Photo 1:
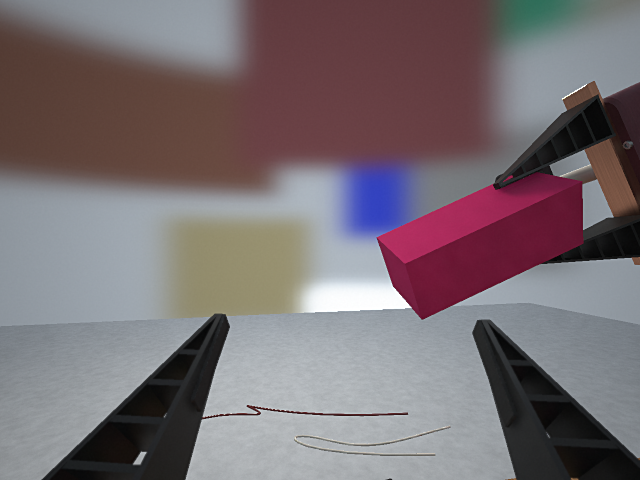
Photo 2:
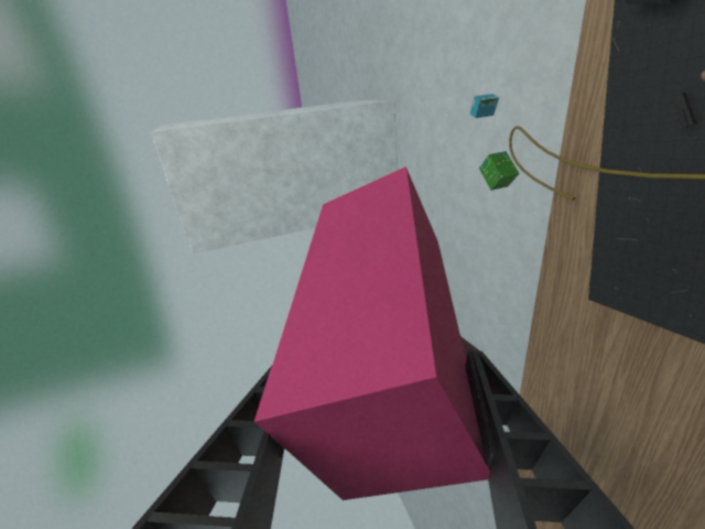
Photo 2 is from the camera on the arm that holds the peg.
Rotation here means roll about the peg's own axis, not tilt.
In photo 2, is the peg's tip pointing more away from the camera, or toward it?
Away
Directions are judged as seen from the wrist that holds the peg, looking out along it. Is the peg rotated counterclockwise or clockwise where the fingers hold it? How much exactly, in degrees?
Counterclockwise, 24°
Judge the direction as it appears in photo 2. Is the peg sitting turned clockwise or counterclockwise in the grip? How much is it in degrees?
Counterclockwise, 24°
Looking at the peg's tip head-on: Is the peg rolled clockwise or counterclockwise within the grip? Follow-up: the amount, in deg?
Clockwise, 24°
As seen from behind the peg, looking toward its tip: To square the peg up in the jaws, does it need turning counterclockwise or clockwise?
Clockwise
